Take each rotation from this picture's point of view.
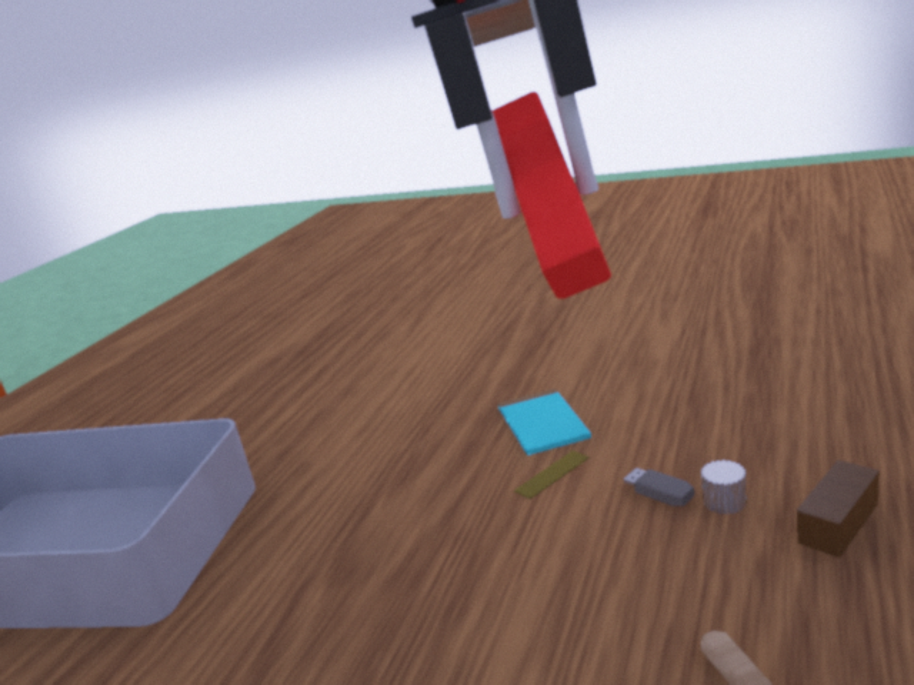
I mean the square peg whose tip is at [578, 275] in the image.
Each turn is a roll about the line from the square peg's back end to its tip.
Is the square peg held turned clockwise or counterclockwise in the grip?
counterclockwise
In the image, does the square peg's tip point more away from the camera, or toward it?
toward
